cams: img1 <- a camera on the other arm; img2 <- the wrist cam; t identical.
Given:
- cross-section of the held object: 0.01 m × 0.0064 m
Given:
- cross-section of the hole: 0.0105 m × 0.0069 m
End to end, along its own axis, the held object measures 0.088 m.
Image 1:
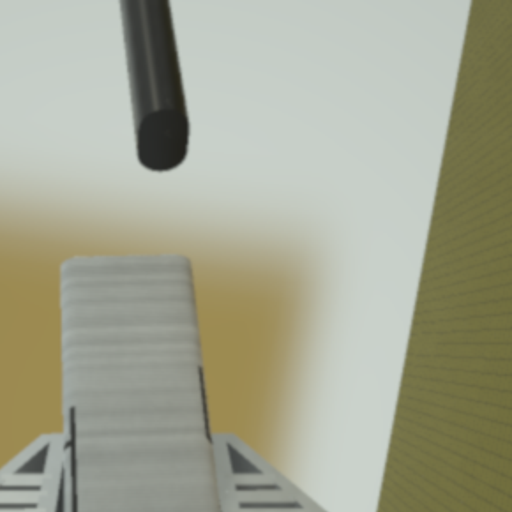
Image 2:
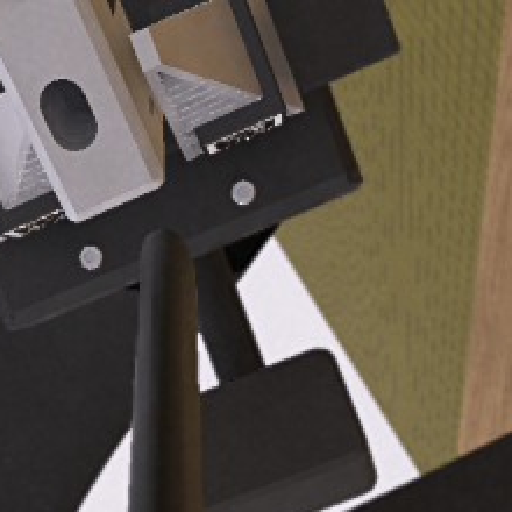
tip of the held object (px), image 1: (163, 141)
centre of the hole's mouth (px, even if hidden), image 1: (117, 324)
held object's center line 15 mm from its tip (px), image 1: (152, 63)
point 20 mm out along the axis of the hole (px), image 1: (111, 219)
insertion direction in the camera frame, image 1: [0.06, 0.84, -0.54]
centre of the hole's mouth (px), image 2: (68, 115)
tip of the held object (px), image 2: (168, 261)
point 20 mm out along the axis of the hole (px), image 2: (60, 156)
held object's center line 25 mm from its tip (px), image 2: (167, 336)
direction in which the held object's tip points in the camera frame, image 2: [0.02, -0.59, 0.81]
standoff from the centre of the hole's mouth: 10.9 mm
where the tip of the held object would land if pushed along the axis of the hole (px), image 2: (167, 235)
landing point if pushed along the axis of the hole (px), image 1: (169, 204)
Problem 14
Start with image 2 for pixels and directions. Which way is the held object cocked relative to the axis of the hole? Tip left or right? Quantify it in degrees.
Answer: right, 1°
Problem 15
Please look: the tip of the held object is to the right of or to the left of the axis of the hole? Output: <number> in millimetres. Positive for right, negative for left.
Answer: 16.0
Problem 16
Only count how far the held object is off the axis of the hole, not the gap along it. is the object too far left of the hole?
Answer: no
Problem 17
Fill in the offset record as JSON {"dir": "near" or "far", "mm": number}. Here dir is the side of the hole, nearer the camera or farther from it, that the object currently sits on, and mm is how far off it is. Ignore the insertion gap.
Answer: {"dir": "far", "mm": 16.6}
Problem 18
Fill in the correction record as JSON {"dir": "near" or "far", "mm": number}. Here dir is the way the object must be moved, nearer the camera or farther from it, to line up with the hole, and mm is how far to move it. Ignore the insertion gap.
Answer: {"dir": "near", "mm": 16.6}
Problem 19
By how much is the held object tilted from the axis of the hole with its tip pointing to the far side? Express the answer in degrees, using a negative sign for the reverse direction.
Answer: -2
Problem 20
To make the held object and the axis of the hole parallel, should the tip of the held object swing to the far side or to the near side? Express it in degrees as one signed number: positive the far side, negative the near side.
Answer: 2
